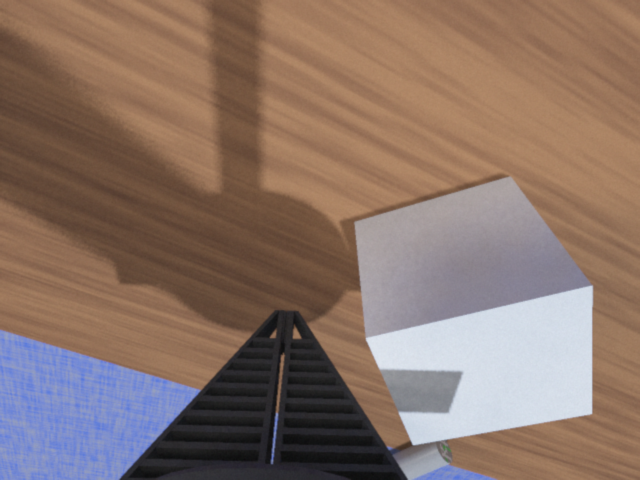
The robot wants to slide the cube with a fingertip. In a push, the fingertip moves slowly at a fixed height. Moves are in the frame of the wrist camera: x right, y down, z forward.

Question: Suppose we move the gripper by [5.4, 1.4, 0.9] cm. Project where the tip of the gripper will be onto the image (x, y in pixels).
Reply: [428, 348]

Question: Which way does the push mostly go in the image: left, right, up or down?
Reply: right

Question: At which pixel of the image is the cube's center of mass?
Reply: [462, 309]

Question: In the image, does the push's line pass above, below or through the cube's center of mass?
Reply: Below it

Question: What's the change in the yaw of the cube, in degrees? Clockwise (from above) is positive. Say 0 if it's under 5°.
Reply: -35

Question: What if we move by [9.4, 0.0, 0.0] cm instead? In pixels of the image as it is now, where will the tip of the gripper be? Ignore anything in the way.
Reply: [544, 317]

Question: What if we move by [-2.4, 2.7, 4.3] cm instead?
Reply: [242, 358]
